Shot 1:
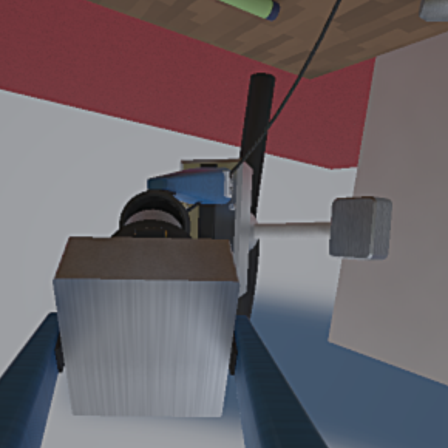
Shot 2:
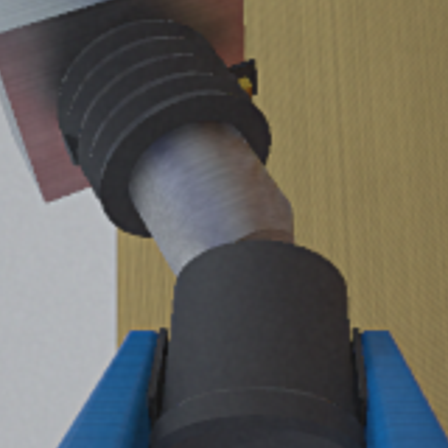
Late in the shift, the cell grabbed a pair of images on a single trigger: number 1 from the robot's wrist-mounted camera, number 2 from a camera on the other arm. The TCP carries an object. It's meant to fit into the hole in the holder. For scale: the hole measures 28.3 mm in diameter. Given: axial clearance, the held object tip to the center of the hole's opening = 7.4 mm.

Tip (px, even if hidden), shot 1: [153, 230]
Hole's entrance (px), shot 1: [154, 225]
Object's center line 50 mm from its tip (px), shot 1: [150, 294]
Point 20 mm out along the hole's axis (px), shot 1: [151, 224]
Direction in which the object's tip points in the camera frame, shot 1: [-0.01, -0.56, 0.83]
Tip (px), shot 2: [250, 266]
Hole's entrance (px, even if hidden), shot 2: [260, 295]
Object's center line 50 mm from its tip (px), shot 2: [151, 113]
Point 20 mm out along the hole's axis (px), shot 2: [262, 219]
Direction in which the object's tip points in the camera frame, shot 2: [0.48, 0.72, -0.50]
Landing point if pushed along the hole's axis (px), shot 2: [249, 295]
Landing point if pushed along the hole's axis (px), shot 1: [154, 230]
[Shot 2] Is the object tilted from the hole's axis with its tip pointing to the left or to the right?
Right
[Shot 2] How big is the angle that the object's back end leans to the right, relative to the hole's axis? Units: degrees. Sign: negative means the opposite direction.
-29
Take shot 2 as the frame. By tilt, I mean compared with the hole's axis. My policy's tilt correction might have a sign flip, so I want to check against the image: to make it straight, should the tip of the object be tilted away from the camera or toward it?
The tip should be tilted toward the camera.
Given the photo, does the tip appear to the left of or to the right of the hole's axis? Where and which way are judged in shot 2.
Left
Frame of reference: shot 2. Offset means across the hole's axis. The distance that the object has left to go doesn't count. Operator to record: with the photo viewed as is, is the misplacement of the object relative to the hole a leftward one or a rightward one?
Leftward
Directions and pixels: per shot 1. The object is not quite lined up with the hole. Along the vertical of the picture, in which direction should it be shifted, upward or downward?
Upward
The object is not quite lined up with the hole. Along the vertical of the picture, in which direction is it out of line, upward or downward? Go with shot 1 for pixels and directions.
Downward
